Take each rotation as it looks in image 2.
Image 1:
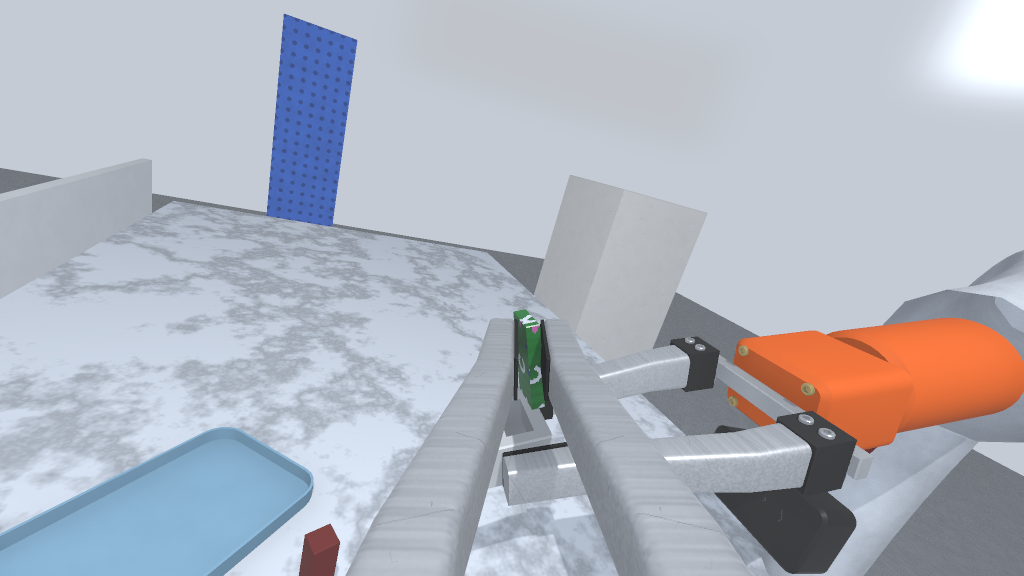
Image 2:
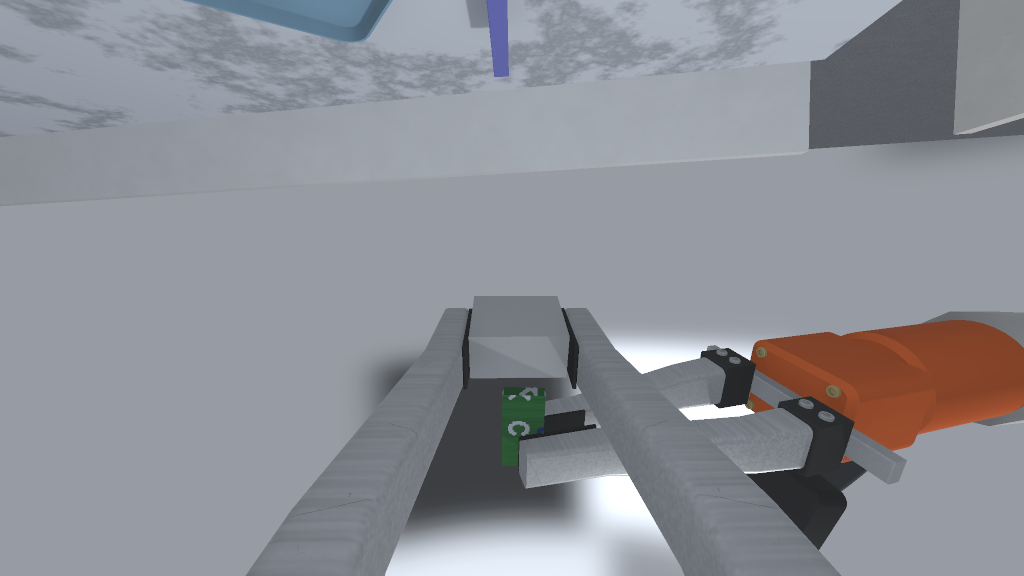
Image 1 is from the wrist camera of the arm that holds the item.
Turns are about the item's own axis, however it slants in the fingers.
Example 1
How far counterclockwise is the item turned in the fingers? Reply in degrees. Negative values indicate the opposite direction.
-17
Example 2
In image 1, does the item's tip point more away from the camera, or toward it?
away
